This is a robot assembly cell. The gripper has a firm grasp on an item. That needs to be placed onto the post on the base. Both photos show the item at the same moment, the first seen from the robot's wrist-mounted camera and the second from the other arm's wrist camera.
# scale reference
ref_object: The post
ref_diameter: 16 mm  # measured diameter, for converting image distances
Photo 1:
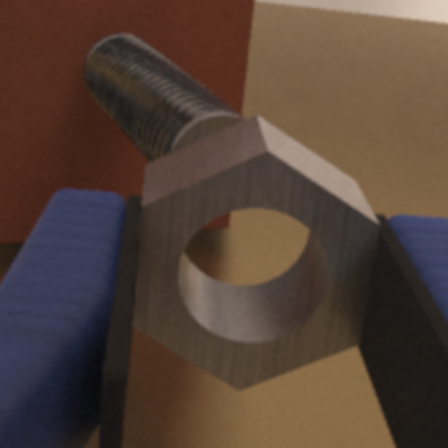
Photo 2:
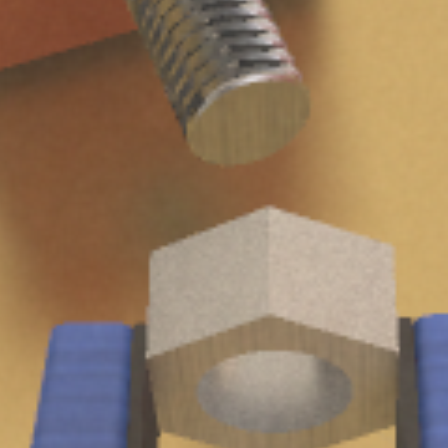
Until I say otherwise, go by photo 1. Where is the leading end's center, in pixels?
(243, 226)
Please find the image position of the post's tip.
(215, 160)
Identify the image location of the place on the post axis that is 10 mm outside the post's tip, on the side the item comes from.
(242, 186)
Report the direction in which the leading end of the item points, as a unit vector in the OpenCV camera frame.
[0.05, -0.32, 0.95]
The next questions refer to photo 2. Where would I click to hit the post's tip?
(251, 123)
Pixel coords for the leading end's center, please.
(273, 286)
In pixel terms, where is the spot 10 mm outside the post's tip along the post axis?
(280, 186)
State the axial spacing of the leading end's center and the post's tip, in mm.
22.6
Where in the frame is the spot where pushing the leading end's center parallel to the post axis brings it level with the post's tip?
(208, 136)
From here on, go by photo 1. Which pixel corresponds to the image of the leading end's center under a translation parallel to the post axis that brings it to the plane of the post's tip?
(182, 162)
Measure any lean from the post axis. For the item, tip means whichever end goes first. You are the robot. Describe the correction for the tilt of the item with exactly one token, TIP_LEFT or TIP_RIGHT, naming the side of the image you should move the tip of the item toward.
TIP_LEFT
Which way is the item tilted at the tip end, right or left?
Right
